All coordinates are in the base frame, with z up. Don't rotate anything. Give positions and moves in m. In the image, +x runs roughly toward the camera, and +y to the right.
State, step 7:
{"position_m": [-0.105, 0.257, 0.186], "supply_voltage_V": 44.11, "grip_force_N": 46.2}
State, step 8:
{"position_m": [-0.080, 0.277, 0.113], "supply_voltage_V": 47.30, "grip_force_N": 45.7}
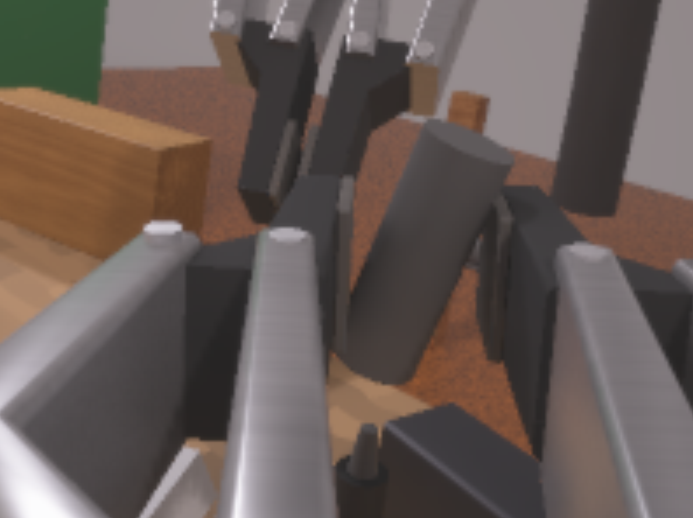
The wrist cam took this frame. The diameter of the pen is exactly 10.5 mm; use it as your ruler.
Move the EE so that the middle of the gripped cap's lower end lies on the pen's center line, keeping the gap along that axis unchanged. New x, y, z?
[-0.080, 0.279, 0.113]
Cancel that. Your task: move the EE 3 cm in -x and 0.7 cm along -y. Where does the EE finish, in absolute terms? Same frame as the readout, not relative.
[-0.110, 0.270, 0.113]
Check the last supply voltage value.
47.30 V
